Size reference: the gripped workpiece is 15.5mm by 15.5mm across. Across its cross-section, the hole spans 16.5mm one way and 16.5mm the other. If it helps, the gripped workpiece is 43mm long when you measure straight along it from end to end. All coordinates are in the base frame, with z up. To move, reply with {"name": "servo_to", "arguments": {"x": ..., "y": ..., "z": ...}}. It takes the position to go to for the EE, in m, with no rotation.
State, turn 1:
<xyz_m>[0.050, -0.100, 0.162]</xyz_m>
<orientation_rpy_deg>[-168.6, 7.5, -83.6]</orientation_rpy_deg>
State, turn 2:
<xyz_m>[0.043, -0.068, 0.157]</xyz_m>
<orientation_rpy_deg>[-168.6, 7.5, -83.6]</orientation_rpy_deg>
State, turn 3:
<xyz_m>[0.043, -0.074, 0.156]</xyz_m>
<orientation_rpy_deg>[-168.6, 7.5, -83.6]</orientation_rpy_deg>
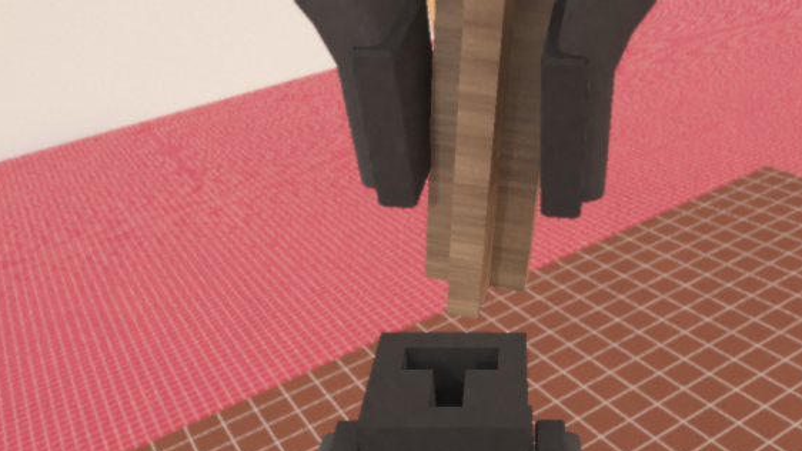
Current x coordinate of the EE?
0.043 m
